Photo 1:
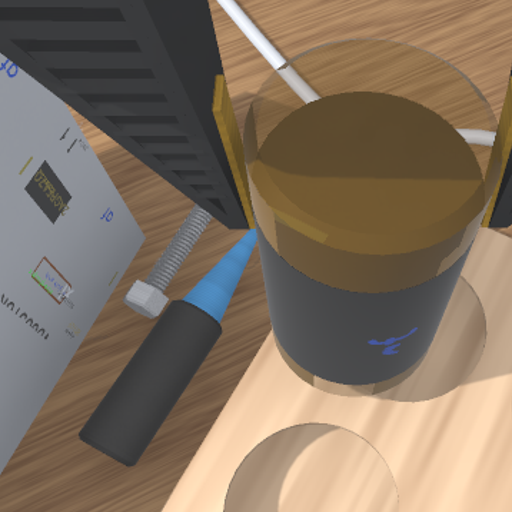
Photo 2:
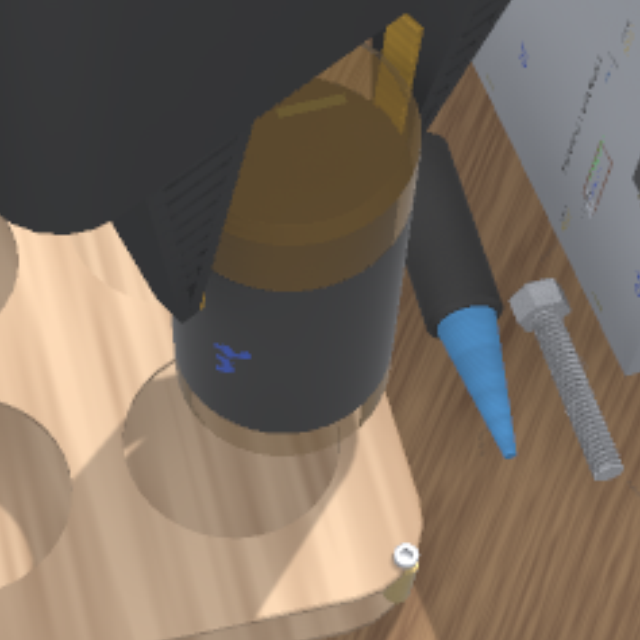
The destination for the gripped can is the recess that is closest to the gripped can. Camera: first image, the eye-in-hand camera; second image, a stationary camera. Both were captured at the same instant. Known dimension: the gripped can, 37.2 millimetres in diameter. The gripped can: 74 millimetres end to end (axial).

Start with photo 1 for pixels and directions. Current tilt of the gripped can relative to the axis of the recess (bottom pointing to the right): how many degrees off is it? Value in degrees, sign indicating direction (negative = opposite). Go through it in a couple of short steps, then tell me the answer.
Bottom at (353, 320)
50 mm back along its center line: (366, 214)
If it were straight, that would be at (346, 213)
The difference has a component of 19.7 px to the right
At about 5.9 px/mm, that's 19.7 / 5.9 = 3.3 mm
Its top leans asin(3.3 / 50) = 4° that way, so its bottom points to the left
Final answer: -4
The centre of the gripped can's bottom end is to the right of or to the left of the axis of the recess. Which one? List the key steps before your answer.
Bottom at (353, 320), recess at (408, 325)
Gap along the axis ≈ 9.0 mm
Pushed straight in, it lands at (354, 334)
Its miss has a component of 53.8 px to the left
Scale that way ≈ 4.11 px/mm
Offset = 53.8 / 4.11 = 13.1 mm
Final answer: Left
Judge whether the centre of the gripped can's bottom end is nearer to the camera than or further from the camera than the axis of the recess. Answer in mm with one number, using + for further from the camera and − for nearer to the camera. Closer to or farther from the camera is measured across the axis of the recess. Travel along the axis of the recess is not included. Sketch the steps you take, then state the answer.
Photo 1: bottom at (353, 320), recess at (408, 325)
Photo 2: bottom at (282, 364), recess at (231, 439)
Let g be the gap along the axis, d the offset away from photo 1's camera, and s the offset to the right in photo 1
s ≈ -13.1 mm
In photo 1 it looks -0.4 mm out along the axis: 0.36 g + 0.93 d + 0.09 s = -0.4
In photo 2 it looks 13.9 mm out along the axis: 0.46 g - 0.64 d - 0.61 s = 13.9
Solving: g = 9.1 mm, d = -2.7 mm
Final answer: -2.7
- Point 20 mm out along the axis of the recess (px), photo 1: (412, 292)
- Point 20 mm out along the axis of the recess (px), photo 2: (236, 384)
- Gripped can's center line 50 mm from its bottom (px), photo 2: (286, 213)
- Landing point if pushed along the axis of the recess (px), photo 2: (279, 389)
